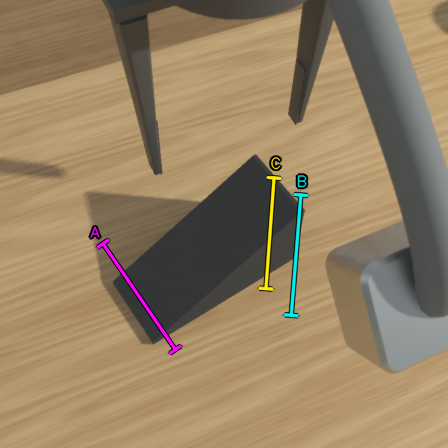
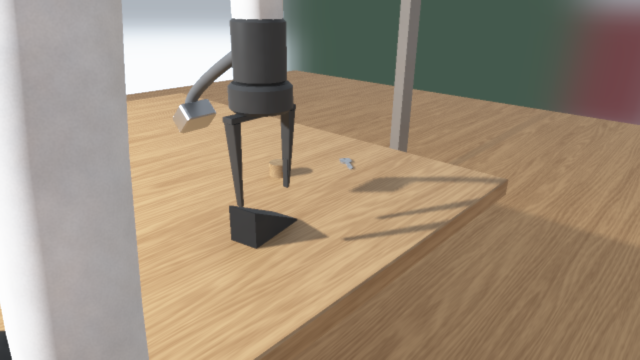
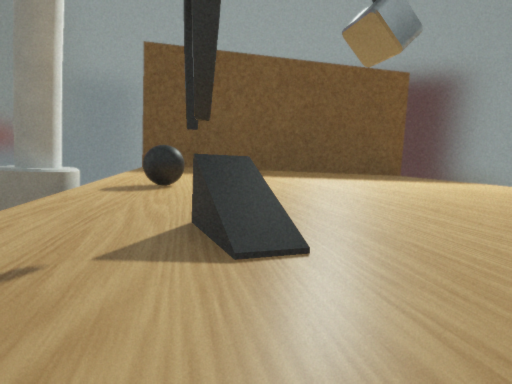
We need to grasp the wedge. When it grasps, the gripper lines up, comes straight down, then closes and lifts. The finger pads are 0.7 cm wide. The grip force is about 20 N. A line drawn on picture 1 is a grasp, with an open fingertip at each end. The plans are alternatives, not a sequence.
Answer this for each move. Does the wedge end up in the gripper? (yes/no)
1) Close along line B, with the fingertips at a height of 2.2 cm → no
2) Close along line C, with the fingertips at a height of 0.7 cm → no
